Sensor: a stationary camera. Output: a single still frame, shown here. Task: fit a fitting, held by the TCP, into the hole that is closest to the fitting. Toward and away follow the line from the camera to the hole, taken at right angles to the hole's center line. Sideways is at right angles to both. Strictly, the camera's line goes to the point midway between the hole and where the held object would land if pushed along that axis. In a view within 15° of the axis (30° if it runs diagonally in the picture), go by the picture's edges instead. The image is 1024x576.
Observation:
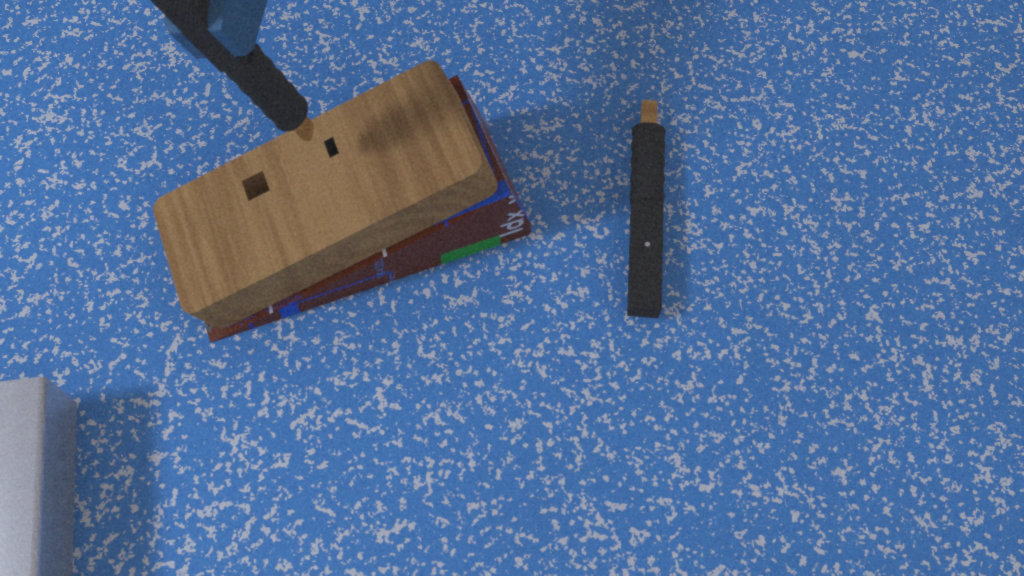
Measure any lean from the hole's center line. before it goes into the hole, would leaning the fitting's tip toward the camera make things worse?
yes
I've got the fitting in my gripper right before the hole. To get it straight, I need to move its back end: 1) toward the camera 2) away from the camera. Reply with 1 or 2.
1
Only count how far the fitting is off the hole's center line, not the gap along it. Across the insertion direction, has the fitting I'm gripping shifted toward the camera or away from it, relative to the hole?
It has shifted toward the camera.
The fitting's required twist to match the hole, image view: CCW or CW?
CCW
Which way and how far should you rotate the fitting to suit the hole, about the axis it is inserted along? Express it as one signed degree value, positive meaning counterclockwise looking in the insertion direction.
+27°
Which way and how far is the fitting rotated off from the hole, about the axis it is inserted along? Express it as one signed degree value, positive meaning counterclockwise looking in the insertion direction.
-27°
